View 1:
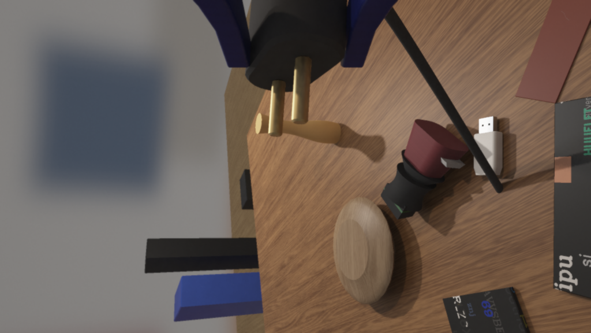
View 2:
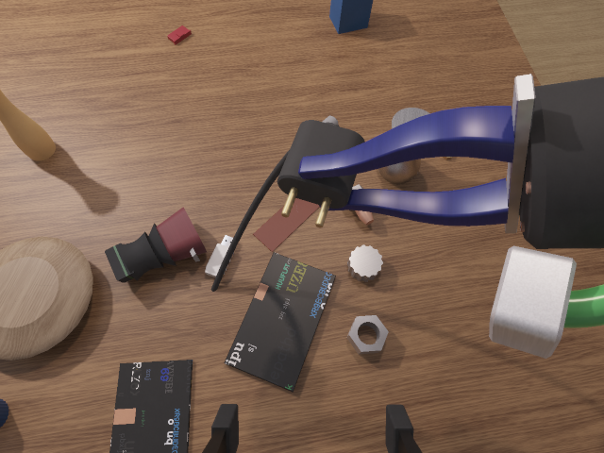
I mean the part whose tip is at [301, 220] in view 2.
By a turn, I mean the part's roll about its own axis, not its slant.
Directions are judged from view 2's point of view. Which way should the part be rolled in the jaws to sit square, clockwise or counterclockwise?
counterclockwise
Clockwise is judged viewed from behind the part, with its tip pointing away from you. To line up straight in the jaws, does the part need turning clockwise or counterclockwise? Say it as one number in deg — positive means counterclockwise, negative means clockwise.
-23
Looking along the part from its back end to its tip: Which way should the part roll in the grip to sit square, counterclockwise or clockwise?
clockwise
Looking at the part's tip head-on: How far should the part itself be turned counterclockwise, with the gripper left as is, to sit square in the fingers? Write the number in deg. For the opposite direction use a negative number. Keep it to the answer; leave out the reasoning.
23
